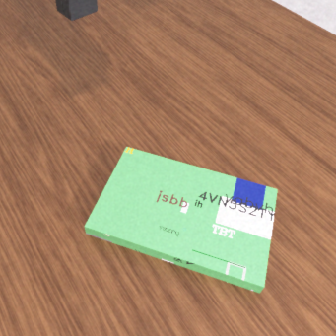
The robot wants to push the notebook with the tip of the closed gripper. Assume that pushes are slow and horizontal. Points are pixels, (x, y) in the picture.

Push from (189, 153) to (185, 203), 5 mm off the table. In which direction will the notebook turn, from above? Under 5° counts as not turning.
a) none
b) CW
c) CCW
a
